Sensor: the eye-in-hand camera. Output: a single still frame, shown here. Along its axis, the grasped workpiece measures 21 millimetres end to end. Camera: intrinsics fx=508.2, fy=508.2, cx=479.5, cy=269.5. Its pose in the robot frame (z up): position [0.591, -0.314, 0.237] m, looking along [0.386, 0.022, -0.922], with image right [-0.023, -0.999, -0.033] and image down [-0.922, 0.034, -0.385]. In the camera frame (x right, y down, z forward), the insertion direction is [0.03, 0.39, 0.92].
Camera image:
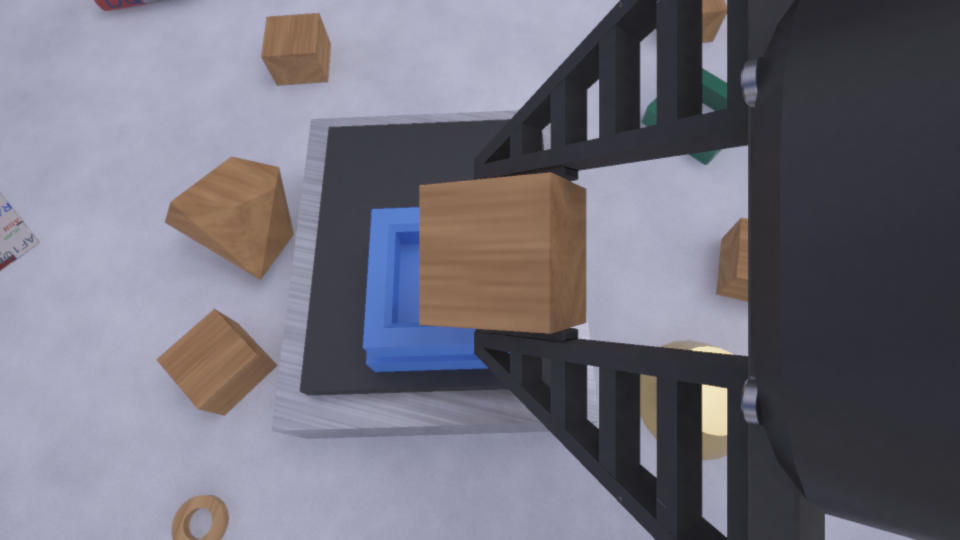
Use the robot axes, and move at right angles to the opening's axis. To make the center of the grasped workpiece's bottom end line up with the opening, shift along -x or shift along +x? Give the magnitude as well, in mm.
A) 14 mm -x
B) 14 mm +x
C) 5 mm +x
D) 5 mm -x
B
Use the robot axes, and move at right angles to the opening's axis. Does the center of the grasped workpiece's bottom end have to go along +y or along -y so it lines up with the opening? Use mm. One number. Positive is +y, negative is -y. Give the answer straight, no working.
23
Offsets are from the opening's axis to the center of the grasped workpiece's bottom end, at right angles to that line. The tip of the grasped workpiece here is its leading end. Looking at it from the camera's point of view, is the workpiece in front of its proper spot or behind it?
front
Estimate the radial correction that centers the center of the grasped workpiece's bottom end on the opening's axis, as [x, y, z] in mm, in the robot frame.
[14.4, 23.5, 0.0]
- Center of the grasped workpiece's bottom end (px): (525, 256)
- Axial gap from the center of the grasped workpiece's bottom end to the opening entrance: 42 mm
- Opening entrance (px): (442, 271)
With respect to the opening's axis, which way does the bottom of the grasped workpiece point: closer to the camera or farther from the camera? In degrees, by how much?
20 degrees farther
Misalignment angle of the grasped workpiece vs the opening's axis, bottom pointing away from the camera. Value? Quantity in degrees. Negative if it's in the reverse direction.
20
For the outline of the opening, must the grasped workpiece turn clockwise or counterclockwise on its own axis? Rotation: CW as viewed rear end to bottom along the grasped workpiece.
Counterclockwise
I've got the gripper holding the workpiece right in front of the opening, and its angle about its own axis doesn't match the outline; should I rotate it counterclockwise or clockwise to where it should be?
Rotate it 8° counterclockwise.
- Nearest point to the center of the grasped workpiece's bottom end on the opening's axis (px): (424, 205)
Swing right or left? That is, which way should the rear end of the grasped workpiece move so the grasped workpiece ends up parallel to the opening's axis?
Right
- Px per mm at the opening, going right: 3.2
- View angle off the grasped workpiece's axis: 24 degrees
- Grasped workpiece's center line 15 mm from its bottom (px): (495, 255)
